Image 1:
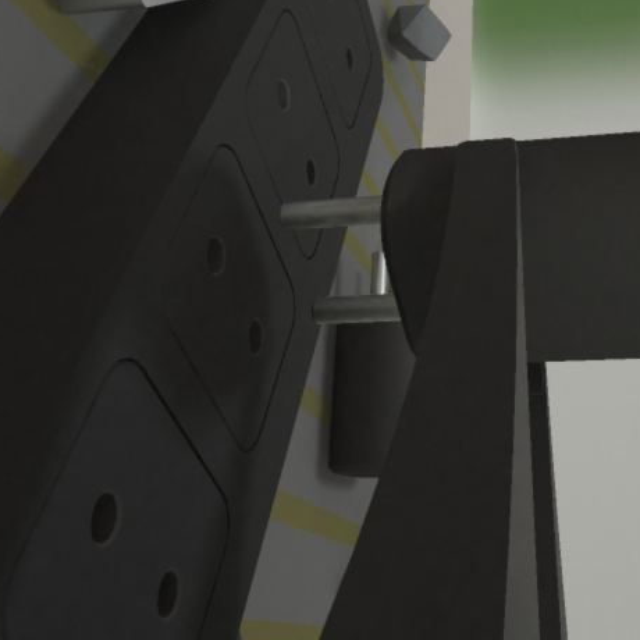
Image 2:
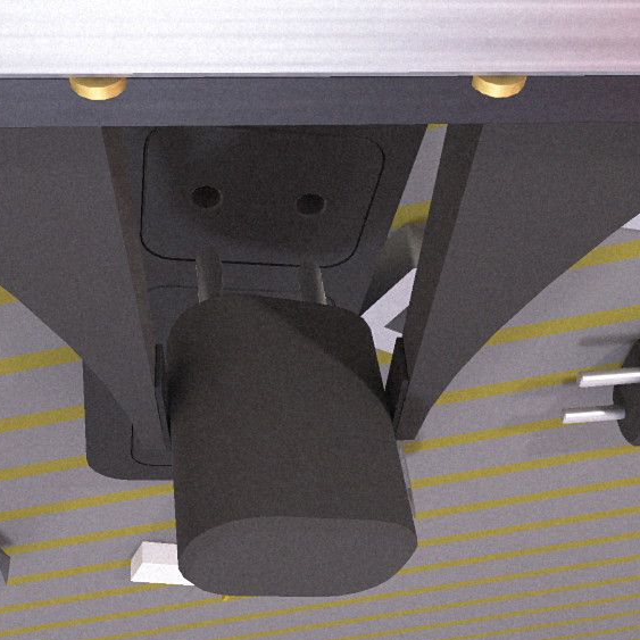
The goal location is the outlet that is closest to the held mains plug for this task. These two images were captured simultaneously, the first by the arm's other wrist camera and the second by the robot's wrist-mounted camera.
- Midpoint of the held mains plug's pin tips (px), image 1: [299, 265]
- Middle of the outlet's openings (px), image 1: [237, 297]
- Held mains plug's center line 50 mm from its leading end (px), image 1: [614, 247]
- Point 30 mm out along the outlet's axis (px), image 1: [426, 286]
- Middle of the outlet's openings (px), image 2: [258, 202]
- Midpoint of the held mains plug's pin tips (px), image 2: [258, 261]
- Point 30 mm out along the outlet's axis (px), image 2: [270, 335]
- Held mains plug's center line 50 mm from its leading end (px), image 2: [292, 504]
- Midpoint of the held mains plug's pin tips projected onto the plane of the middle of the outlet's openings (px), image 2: [255, 225]
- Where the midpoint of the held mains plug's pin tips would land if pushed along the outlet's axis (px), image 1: [248, 268]
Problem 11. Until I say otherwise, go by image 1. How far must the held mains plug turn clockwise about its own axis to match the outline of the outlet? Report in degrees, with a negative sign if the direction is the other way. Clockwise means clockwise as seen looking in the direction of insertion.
-9
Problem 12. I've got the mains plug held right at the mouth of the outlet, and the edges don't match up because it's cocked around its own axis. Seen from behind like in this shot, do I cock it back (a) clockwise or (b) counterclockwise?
b
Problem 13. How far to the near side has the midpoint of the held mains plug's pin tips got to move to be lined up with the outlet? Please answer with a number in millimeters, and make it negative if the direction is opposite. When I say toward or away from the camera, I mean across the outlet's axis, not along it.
3.9
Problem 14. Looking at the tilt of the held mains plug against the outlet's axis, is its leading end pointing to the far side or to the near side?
Far side
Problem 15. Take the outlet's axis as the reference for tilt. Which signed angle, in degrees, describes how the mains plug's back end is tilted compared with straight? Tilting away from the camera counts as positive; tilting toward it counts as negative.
-3°
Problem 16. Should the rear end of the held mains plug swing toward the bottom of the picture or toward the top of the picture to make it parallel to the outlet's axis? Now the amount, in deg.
0°
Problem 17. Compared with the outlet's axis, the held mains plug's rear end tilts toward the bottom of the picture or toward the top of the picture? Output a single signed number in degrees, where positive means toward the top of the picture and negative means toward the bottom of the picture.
0
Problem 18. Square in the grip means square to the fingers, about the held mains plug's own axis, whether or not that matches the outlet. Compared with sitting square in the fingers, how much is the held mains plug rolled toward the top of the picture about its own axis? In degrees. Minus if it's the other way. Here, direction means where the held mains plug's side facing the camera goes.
17
